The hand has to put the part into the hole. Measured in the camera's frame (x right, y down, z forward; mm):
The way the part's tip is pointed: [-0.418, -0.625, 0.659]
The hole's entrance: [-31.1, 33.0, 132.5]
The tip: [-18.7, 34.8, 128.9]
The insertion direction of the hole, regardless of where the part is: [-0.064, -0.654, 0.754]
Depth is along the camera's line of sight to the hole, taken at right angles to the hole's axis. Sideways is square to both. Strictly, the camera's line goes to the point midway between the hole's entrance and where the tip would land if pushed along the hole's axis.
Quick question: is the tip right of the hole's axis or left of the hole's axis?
right

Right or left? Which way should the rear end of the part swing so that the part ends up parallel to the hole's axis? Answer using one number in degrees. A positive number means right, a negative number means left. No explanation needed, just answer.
-21

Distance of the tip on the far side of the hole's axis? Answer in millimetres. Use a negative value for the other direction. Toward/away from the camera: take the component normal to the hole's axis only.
-3.1
